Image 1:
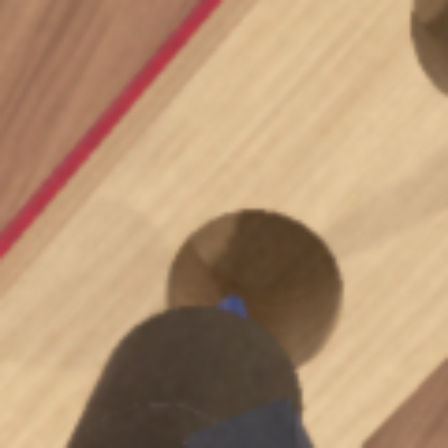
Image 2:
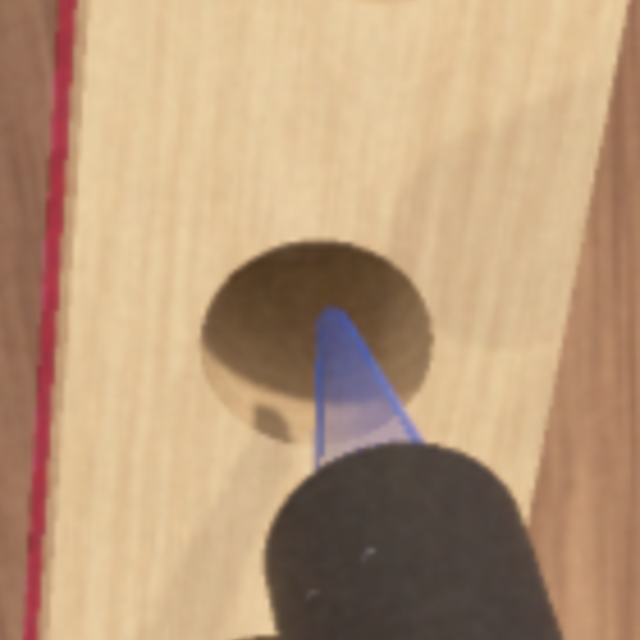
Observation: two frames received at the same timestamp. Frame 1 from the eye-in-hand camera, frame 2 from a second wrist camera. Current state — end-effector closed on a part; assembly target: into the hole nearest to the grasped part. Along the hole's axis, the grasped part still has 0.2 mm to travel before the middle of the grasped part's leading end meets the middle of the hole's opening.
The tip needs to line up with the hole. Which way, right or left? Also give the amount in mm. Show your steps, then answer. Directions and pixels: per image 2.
Tip at [332, 320], hole at [317, 345]
Gap along the axis ≈ 0.2 mm
Pushed straight in, it lands at [332, 319]
Its miss has a component of 18.5 px right
Scale that way ≈ 12.74 px/mm
Offset = 18.5 / 12.74 = 1.5 mm
Final answer: Left, 1.5 mm
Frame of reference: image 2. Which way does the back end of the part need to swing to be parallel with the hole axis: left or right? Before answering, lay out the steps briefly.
Tip at [332, 320]
30 mm back along its center line: [390, 535]
If it were straight, that would be at [364, 532]
The difference has a component of 25.6 px right
At about 14.32 px/mm, that's 25.6 / 14.32 = 1.8 mm
Its back end leans asin(1.8 / 30) = 3° that way, so its tip points left
Final answer: Left
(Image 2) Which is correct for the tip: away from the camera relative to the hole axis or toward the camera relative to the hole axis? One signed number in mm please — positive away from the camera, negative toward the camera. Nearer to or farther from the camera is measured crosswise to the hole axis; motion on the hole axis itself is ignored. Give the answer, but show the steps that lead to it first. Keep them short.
Image 2: tip at [332, 320], hole at [317, 345]
Image 1: tip at [232, 307], hole at [254, 295]
Let g be the gap along the axis, d the offset away from image 2's camera, and s the offset to the right in image 2
s ≈ 1.5 mm
In image 2 it looks -1.7 mm out along the axis: 0.5 g + 0.87 d - 0.01 s = -1.7
In image 1 it looks 1.4 mm out along the axis: 0.31 g - 0.89 d - 0.34 s = 1.4
Solving: g = 0.2 mm, d = -2.1 mm
Final answer: -2.1
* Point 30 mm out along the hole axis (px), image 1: [242, 397]
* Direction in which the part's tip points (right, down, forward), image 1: [0.11, -0.33, 0.94]
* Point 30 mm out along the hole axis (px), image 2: [347, 558]
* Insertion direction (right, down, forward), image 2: [-0.15, -0.64, 0.76]
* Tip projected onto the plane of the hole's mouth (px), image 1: [232, 306]
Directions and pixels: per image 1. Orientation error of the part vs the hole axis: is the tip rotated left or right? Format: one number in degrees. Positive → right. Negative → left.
3
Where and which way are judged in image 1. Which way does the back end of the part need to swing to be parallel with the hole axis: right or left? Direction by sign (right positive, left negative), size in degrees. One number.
3
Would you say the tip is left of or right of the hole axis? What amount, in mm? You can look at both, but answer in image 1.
Left, 2.1 mm
